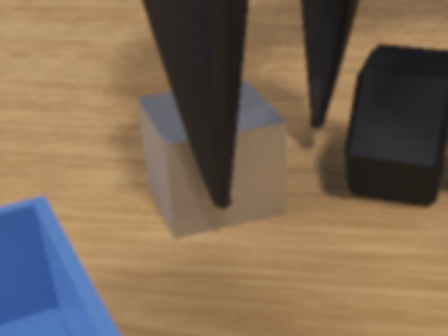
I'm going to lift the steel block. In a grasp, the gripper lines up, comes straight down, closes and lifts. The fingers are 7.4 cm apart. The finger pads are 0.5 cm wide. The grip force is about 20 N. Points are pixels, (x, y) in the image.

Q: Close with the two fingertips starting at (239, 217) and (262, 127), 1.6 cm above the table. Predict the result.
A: It slips out as the fingers close.
